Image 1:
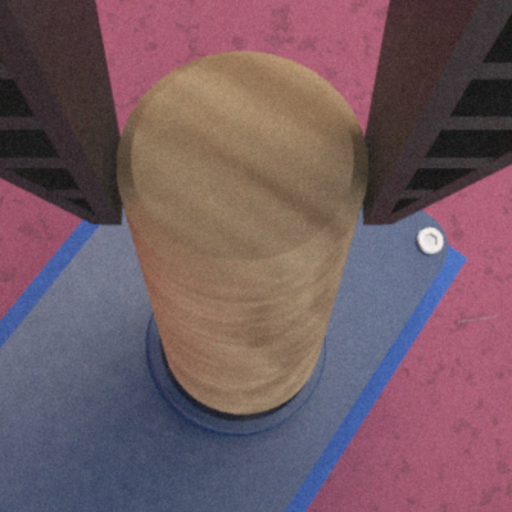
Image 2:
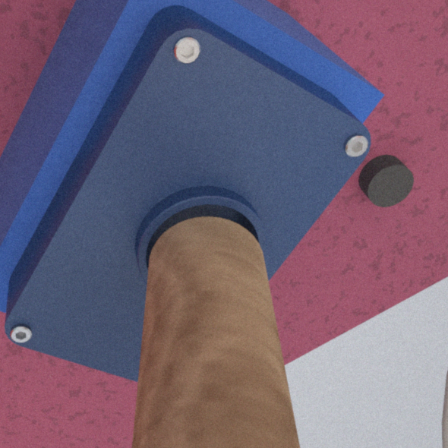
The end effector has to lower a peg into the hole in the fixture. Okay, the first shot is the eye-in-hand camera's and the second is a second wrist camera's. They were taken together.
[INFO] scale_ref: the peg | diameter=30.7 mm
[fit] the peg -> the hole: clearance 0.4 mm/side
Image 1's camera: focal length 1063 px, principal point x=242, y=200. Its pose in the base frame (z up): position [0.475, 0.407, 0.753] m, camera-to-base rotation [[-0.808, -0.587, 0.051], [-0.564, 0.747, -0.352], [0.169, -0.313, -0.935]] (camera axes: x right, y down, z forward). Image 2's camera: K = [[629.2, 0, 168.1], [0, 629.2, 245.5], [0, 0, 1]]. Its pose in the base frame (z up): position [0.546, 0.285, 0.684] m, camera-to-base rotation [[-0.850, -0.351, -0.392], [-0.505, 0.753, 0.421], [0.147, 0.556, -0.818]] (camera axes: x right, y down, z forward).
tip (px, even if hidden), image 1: x=242, y=337
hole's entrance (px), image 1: x=238, y=341
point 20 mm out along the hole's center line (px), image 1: x=256, y=320
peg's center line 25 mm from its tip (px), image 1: x=242, y=301
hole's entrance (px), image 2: x=202, y=254
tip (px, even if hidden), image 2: x=206, y=262
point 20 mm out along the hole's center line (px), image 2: x=218, y=300
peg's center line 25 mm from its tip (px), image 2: x=209, y=321
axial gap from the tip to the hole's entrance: 4 mm
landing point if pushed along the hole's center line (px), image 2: x=203, y=254
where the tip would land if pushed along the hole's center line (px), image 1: x=239, y=341
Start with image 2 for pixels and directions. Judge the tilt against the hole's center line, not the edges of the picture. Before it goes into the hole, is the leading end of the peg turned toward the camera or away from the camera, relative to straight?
away
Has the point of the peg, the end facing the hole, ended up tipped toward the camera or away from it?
Away from it
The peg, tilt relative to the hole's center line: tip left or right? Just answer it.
right
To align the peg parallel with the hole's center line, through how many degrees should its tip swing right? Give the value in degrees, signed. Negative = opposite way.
-9
